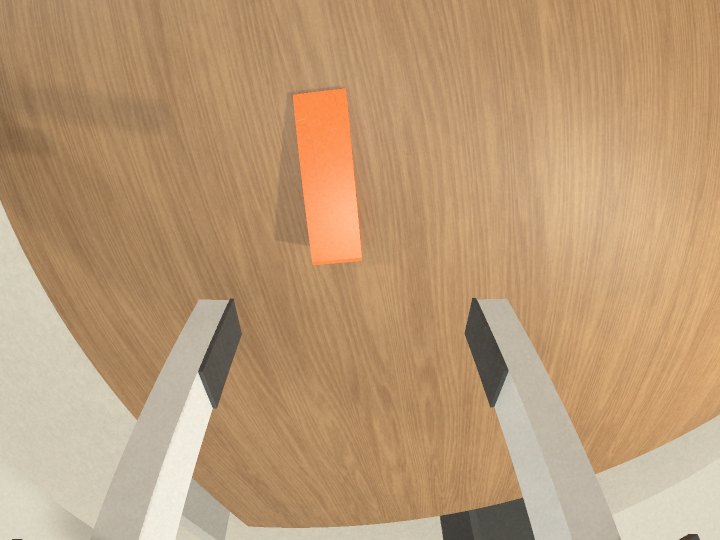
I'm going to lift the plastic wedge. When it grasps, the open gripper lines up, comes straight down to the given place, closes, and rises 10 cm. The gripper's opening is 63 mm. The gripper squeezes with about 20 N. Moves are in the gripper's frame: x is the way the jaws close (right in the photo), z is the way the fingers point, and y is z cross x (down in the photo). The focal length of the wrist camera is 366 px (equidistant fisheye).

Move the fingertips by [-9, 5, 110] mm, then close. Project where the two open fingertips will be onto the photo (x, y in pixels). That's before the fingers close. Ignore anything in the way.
[279, 197] and [395, 196]

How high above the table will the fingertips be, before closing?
5 mm

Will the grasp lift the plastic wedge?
Yes

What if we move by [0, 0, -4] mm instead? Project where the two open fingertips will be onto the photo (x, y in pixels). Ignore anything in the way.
[234, 326] and [471, 325]

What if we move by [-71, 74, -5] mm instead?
[126, 444] and [256, 464]

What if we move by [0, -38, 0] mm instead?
[213, 182] and [492, 181]

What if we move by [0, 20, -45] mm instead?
[217, 501] and [491, 500]

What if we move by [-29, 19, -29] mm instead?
[133, 430] and [362, 450]

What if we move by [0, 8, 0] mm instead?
[243, 338] and [462, 337]

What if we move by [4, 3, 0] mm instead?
[254, 324] and [480, 323]

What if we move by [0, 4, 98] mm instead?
[291, 203] and [414, 203]
